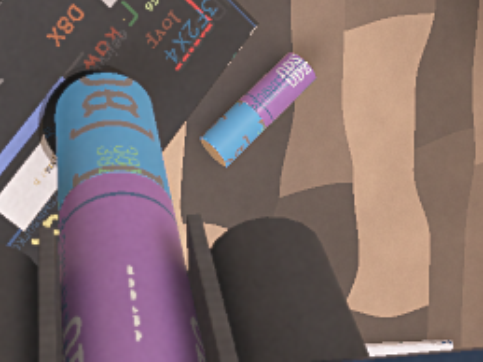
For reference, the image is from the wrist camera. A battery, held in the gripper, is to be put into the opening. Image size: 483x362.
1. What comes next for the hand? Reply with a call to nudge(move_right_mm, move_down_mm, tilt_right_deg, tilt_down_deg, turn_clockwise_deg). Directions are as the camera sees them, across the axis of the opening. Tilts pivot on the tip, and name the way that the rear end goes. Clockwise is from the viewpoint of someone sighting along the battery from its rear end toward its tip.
nudge(0.5, 2.9, 18, -20, 0)

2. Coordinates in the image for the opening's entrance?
(91,120)

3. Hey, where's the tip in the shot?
(103,112)

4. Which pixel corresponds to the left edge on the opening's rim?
(45,125)

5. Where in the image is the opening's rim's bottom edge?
(91,168)

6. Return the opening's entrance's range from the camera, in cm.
12.8 cm

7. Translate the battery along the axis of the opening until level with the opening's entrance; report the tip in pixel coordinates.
(88,101)

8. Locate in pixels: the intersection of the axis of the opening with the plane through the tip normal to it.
(106,131)

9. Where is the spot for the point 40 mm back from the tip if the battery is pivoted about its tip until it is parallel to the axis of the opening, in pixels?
(264,222)

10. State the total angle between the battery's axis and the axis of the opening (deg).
27°
